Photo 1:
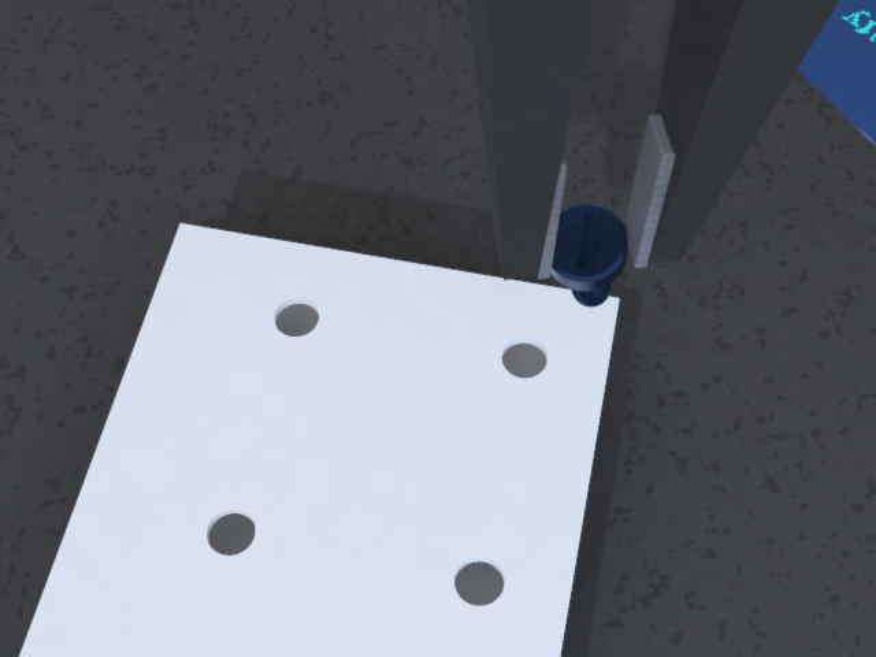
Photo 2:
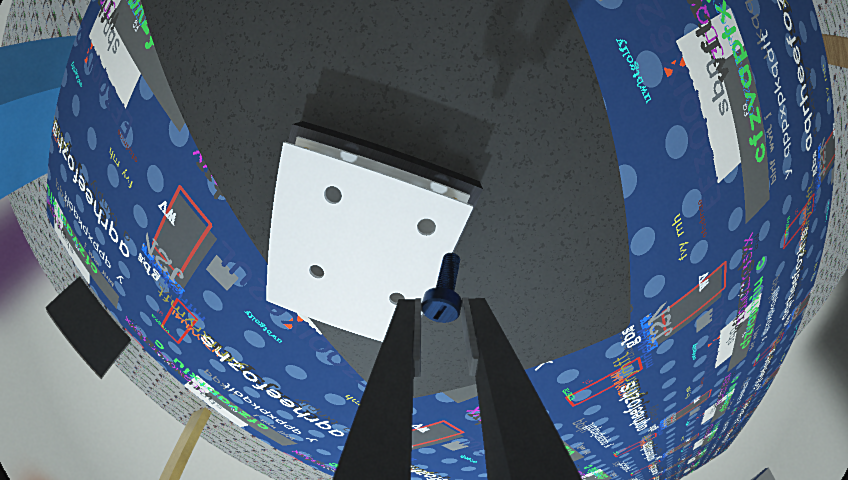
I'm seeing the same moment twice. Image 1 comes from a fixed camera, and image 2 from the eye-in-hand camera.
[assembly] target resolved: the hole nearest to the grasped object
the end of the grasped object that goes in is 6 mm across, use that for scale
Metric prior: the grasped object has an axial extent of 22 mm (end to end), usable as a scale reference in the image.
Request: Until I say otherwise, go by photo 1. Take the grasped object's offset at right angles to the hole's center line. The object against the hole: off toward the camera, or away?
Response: away

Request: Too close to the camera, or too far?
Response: Too far.

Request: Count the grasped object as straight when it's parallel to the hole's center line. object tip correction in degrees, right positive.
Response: -6

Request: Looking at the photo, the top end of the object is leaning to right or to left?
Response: left

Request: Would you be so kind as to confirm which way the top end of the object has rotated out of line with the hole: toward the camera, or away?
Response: Toward

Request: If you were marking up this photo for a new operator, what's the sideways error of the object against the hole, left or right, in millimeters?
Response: Right, 9.0 mm
